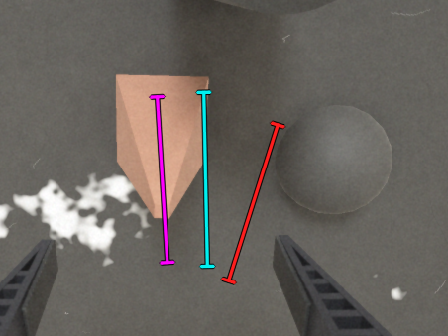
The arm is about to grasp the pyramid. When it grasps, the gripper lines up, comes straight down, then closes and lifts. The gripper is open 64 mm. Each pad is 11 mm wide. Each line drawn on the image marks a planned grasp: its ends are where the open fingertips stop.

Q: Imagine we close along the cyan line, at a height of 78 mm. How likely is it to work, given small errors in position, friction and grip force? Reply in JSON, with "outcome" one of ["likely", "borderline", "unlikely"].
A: {"outcome": "unlikely"}
